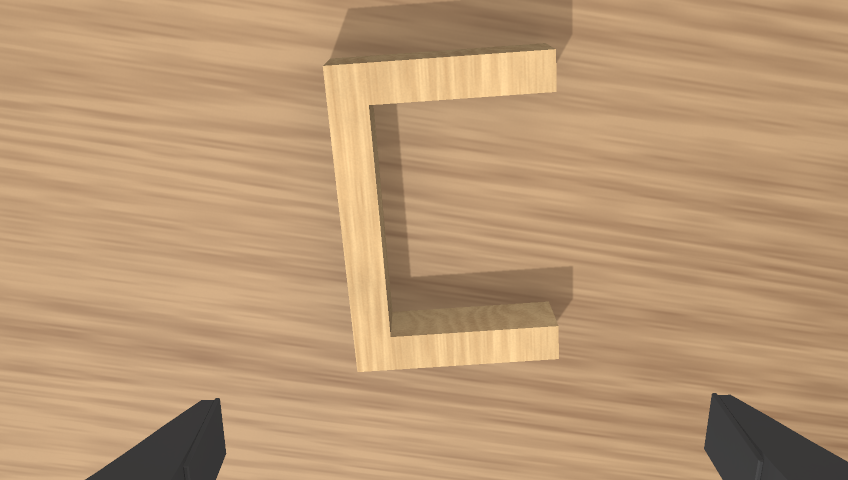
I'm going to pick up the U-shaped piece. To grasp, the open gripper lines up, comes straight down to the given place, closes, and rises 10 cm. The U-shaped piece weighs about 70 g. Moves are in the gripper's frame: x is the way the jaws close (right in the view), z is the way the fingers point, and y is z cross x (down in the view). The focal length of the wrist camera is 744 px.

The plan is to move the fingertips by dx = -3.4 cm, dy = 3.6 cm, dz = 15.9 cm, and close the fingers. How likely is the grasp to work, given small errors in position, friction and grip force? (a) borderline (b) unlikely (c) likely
c

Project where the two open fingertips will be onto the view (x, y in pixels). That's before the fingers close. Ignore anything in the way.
(242, 289) and (490, 287)

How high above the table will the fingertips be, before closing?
1.3 cm
